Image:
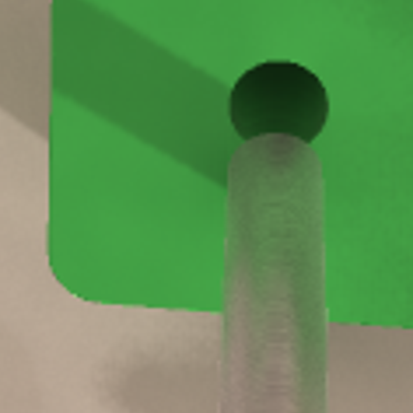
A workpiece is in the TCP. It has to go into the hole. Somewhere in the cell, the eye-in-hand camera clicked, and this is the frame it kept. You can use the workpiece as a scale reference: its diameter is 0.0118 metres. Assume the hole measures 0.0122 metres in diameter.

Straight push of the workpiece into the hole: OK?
Not yet. Swing the workpiece's back end 6 degrees toward the camera, pivoting on its tip. Move the workpiece 8.2 mm toward the camera. Then guide it straight in.
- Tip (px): [275, 173]
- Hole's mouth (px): [278, 107]
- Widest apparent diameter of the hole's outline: 100 px
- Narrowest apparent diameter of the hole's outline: 91 px
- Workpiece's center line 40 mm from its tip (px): [273, 385]
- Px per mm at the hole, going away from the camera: 7.5
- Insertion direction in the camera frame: [0.00, -0.63, 0.77]
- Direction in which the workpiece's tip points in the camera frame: [0.01, -0.70, 0.71]
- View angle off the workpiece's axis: 34 degrees
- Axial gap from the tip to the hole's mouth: 1.5 mm
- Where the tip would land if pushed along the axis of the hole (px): [275, 168]
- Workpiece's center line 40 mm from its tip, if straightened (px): [275, 356]
